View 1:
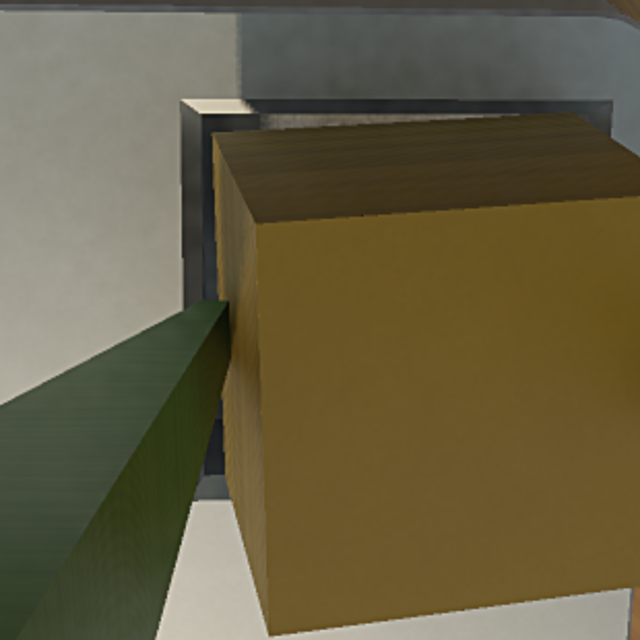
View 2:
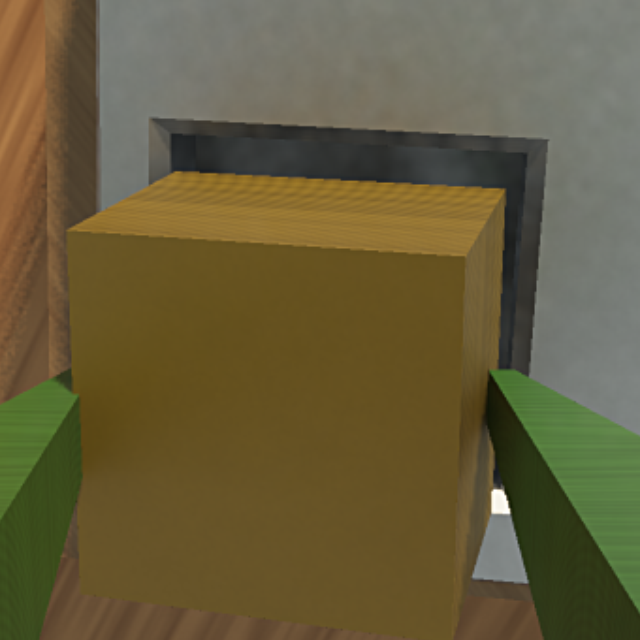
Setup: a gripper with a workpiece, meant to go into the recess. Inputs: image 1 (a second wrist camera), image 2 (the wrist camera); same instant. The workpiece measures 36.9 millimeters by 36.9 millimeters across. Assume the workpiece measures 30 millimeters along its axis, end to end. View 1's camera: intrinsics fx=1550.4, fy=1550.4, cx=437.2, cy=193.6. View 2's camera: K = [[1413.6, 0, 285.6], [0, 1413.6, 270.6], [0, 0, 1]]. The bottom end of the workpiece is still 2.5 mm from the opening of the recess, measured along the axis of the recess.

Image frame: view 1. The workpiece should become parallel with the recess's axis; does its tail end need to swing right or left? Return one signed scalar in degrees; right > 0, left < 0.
-7
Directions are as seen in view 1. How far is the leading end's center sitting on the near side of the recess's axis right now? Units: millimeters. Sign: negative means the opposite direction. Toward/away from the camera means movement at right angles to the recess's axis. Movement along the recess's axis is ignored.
1.7
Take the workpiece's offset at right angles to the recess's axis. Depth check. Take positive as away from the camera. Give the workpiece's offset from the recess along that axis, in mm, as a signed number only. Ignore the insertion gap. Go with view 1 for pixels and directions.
-1.7
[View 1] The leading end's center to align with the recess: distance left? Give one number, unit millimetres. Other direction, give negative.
0.6
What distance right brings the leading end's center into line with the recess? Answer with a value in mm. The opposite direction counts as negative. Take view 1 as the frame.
-0.6
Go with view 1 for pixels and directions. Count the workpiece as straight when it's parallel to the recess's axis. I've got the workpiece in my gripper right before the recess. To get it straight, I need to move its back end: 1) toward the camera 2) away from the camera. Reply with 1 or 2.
1
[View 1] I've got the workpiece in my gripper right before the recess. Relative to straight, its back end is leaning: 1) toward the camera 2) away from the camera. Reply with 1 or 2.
2
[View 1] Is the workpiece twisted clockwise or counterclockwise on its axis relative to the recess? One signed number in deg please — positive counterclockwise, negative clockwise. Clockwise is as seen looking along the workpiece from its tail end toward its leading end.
2
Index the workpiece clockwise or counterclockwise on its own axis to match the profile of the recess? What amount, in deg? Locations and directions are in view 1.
clockwise, 2 degrees
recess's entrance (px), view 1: (395, 304)
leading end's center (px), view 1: (398, 296)
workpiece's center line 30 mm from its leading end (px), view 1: (478, 414)
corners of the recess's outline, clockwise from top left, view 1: (200, 118), (593, 119), (571, 473), (204, 483)
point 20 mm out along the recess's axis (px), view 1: (417, 378)
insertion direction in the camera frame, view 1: [-0.13, -0.28, 0.95]
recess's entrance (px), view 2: (337, 319)
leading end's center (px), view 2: (333, 341)
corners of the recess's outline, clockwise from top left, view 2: (166, 136), (528, 156), (501, 497), (163, 468)
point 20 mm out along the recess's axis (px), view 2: (316, 377)
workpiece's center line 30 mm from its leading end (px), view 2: (260, 435)
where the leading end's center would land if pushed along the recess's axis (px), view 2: (336, 334)
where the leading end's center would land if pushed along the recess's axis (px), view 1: (396, 288)
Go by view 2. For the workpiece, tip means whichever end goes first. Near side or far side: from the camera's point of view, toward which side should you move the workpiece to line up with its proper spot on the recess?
Near side
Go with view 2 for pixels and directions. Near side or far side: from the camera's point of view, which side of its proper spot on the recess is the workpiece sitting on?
Far side
